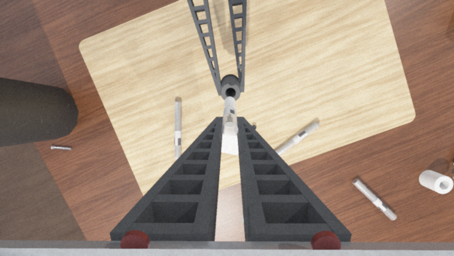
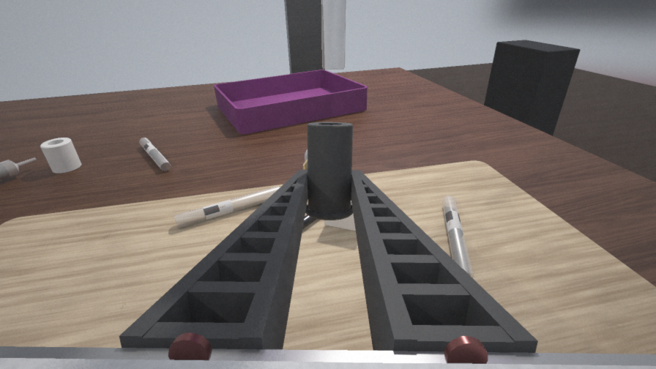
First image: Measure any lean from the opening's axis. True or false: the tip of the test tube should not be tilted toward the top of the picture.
False
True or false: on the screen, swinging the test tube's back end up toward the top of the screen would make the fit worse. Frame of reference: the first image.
True
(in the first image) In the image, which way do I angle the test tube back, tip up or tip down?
Tip up
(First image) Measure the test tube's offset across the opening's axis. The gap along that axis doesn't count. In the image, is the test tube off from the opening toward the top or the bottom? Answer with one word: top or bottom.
bottom
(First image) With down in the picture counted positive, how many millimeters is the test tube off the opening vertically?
2.2 mm
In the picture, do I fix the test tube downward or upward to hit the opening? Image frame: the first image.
Fix it upward in the picture.
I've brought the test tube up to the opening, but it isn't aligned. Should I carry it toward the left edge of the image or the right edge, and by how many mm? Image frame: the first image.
The right edge, 0.8 mm
